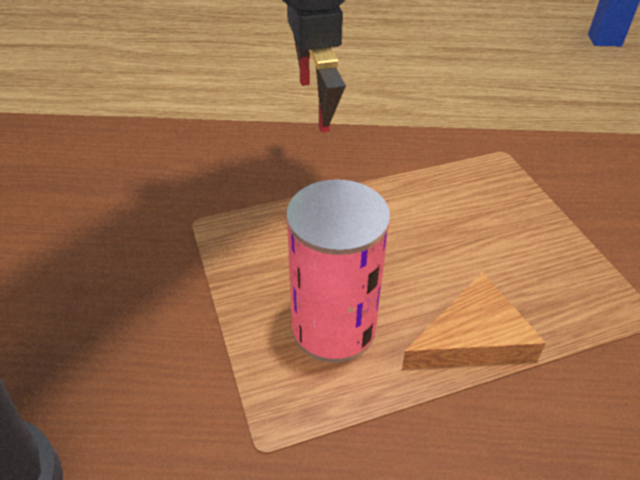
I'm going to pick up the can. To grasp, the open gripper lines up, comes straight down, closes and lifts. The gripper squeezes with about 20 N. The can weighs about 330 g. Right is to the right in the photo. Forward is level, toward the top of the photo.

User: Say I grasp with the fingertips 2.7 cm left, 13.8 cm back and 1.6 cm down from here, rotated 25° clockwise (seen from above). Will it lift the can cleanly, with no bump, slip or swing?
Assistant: No.
